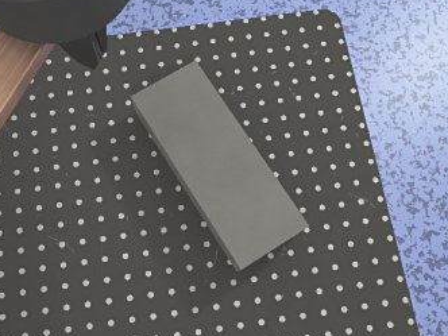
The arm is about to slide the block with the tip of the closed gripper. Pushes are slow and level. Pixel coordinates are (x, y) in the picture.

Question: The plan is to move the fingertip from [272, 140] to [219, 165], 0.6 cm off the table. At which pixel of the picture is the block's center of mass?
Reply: [216, 165]

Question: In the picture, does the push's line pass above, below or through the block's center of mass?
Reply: Through it

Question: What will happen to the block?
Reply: It slides along with almost no turn.
